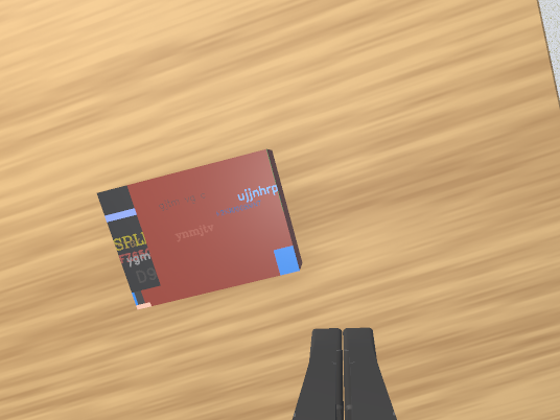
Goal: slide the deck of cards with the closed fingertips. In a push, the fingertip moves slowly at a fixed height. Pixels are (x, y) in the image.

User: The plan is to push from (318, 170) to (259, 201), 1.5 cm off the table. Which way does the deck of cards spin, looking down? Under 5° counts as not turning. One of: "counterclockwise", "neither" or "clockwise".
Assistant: neither
